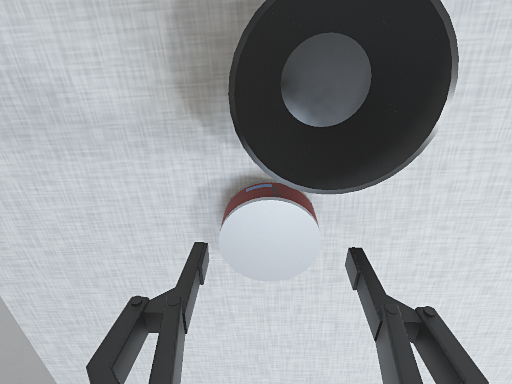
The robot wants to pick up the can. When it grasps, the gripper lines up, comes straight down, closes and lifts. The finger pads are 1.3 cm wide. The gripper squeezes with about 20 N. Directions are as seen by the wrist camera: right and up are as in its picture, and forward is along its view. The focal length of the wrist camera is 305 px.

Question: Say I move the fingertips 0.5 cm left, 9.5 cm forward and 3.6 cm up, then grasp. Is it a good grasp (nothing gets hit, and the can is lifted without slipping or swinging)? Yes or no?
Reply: No

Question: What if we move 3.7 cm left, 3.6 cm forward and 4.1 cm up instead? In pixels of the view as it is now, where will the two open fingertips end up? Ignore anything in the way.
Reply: (161, 179) and (273, 182)

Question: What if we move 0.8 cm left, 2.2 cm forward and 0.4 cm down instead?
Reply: (202, 251) and (322, 255)

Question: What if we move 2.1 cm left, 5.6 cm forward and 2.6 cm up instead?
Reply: (192, 200) and (294, 203)

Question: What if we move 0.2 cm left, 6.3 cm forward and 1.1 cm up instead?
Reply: (218, 220) and (318, 223)

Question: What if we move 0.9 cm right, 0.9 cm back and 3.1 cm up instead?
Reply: (224, 194) and (370, 198)

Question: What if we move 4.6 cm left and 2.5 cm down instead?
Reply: (122, 297) and (259, 302)

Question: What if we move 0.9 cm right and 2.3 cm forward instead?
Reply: (228, 244) and (349, 248)

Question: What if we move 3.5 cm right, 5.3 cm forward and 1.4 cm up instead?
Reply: (269, 217) and (374, 221)
